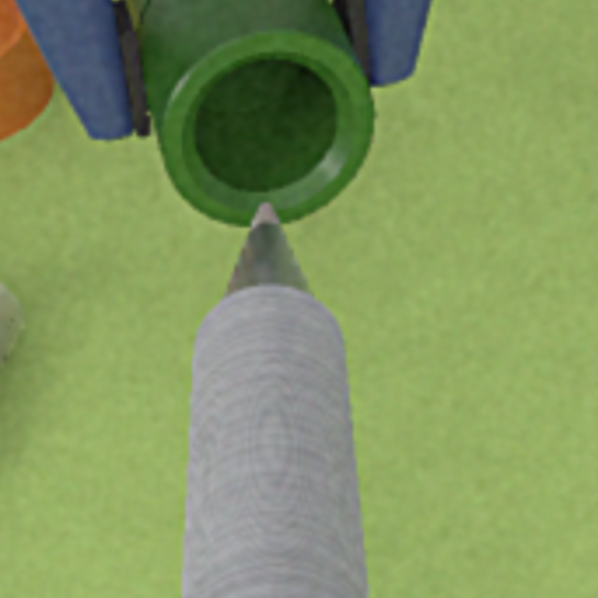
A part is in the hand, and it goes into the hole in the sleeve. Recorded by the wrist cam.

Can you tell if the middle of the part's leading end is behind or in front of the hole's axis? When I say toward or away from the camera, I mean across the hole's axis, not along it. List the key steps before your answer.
Leading end at (265, 208), hole at (268, 134)
Gap along the axis ≈ 8.2 mm
Pushed straight in, it lands at (255, 177)
Its miss has a component of 34.6 px away from the viewer
Scale that way ≈ 6.38 px/mm
Offset = 34.6 / 6.38 = 5.4 mm
So: Behind
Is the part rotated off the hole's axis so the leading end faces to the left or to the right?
Right
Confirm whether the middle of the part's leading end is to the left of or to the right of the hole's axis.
Left
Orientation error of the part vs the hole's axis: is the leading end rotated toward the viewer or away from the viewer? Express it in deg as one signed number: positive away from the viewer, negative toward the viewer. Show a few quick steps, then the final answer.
Leading end at (265, 208)
50 mm back along its center line: (270, 391)
If it were straight, that would be at (344, 439)
The difference has a component of 63.9 px toward the viewer
At about 6.78 px/mm, that's 63.9 / 6.78 = 9.4 mm
Its tail end leans asin(9.4 / 50) = 11° that way, so its leading end points away from the viewer
So: +11
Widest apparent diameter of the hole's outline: 149 px
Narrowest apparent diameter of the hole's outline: 129 px
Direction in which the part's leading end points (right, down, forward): [0.03, -0.60, 0.80]
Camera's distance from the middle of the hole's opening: 24.8 cm
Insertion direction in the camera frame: [-0.15, -0.70, 0.70]
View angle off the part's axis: 23 degrees
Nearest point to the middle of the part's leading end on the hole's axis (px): (280, 165)
